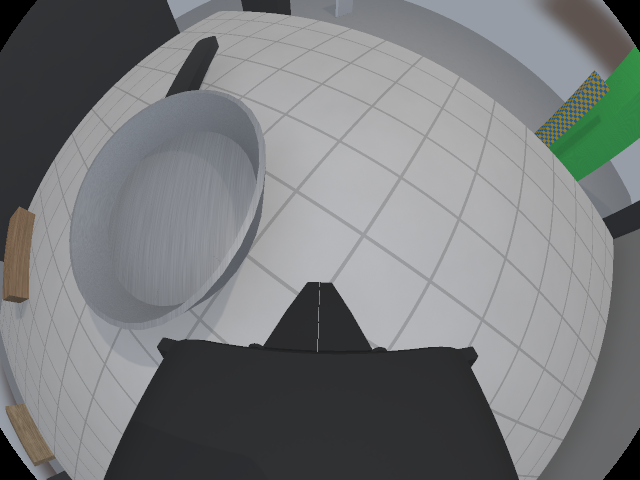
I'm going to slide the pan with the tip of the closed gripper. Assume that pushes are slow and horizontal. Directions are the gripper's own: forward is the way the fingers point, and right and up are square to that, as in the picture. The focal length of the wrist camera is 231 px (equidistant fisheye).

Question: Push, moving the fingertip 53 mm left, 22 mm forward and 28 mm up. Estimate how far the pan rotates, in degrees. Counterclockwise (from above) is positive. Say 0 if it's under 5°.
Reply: 0
